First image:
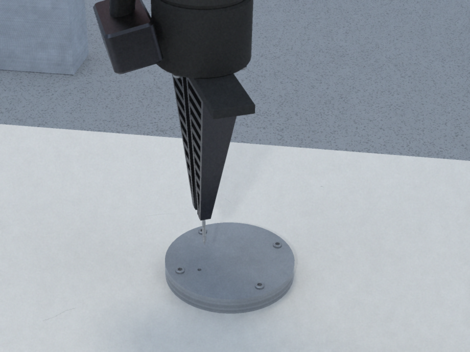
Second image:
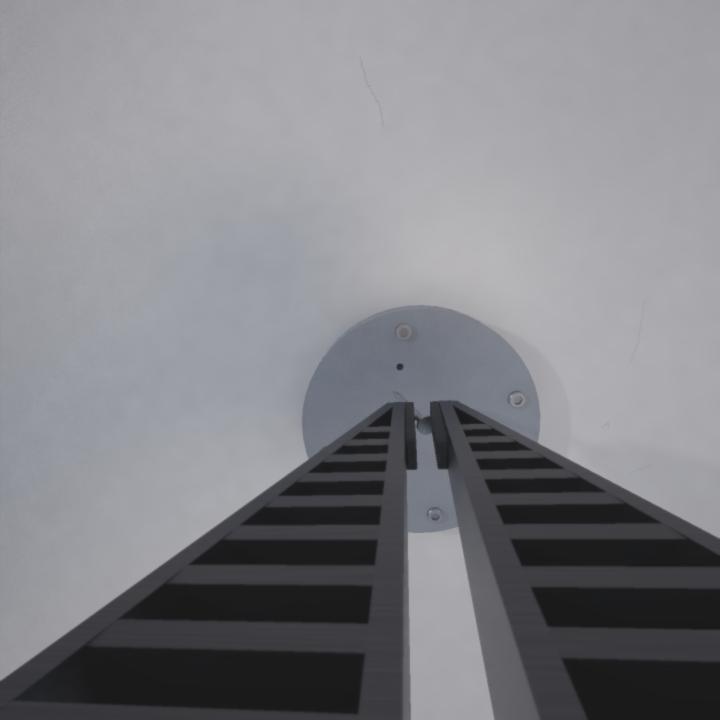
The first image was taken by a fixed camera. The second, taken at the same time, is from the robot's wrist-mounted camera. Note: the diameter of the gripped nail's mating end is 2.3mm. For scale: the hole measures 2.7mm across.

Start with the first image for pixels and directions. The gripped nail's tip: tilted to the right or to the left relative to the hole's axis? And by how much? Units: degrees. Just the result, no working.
2 degrees right

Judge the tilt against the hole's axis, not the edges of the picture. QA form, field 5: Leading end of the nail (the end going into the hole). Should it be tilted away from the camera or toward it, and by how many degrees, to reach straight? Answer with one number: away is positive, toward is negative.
16°

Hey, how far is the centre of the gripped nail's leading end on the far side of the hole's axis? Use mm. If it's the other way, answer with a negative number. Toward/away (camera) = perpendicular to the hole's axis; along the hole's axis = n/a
-2.6

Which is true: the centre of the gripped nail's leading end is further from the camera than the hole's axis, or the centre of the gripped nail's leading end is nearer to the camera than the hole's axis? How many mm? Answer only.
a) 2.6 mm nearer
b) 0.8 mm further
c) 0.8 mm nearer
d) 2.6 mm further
a
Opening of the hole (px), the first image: (199, 269)
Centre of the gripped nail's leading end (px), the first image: (204, 245)
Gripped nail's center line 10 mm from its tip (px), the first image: (204, 230)
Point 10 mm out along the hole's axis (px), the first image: (199, 257)
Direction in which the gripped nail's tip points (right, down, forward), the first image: [0.02, 0.96, 0.26]
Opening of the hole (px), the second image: (400, 366)
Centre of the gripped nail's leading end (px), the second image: (393, 391)
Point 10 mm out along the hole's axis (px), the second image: (401, 373)
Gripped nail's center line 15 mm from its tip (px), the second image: (408, 407)
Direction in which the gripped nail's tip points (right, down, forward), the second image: [-0.23, -0.24, 0.94]
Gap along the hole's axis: 22.2 mm
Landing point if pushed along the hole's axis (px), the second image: (391, 374)
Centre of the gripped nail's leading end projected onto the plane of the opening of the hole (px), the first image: (204, 271)

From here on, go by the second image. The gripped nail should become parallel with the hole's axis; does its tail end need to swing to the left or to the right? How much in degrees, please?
16 degrees left

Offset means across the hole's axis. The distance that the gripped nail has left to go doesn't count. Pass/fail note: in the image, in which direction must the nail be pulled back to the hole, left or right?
Right

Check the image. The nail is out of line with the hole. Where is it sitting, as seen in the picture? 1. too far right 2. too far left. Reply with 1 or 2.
2
